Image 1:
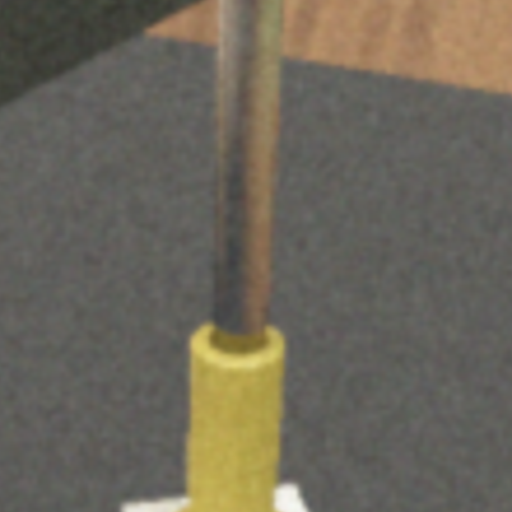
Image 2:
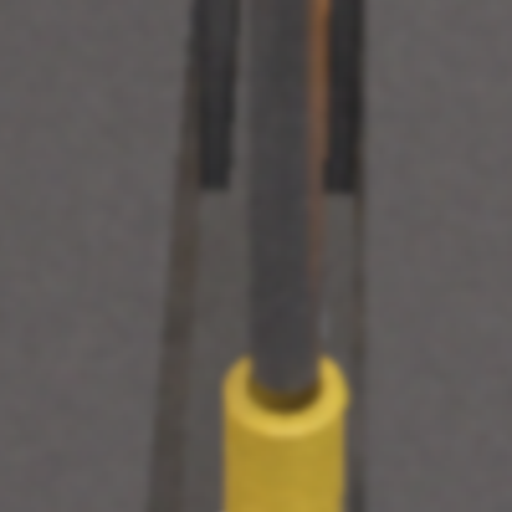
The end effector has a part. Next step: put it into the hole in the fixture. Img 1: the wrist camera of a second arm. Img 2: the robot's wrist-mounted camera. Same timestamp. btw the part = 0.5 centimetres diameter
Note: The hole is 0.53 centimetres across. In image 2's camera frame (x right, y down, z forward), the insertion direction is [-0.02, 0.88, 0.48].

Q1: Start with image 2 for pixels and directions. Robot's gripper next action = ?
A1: It's lined up and straight, so guide it straight in.
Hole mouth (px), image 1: (238, 339)
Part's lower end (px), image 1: (240, 319)
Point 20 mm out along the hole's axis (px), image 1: (246, 124)
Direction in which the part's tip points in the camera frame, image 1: [-0.05, 0.81, 0.58]
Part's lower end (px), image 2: (285, 363)
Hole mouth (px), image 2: (285, 386)
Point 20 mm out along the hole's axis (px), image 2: (289, 153)
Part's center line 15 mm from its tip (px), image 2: (286, 190)
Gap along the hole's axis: 1.9 mm
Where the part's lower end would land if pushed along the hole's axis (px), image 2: (284, 384)
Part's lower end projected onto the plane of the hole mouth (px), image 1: (239, 338)
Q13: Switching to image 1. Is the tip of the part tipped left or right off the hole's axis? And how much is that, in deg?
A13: 0°
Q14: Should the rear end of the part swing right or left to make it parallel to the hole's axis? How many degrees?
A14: 0°
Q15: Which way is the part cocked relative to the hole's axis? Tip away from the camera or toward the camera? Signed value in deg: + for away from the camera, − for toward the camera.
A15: 0
